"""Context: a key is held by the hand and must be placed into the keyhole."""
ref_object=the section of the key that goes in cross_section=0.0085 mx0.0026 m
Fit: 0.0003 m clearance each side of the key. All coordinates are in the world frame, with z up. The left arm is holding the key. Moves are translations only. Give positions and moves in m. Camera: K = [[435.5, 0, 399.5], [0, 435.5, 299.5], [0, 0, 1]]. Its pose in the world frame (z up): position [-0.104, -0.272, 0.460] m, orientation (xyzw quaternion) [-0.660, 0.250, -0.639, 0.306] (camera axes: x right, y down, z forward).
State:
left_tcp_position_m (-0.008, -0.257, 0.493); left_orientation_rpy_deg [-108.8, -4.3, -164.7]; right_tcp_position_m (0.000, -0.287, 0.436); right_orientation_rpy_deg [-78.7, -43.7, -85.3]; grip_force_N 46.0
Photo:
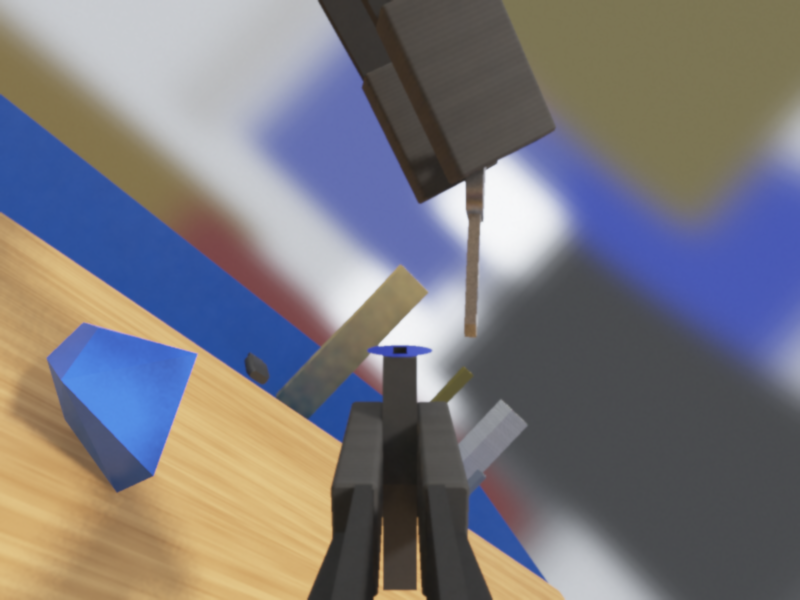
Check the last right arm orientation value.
[-78.7, -43.7, -85.3]
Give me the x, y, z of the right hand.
(0.000, -0.287, 0.436)
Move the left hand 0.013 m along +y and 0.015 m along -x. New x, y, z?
(-0.023, -0.244, 0.493)
